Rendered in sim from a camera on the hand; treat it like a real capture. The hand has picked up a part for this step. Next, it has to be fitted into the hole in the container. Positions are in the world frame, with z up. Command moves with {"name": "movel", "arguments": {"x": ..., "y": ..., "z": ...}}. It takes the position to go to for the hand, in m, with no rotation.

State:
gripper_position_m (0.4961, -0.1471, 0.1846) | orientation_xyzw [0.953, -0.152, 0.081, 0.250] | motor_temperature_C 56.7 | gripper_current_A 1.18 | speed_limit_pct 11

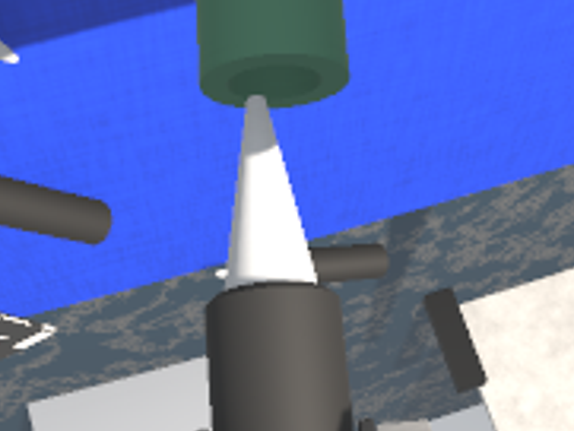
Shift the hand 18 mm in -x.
{"name": "movel", "arguments": {"x": 0.4781, "y": -0.1471, "z": 0.1846}}
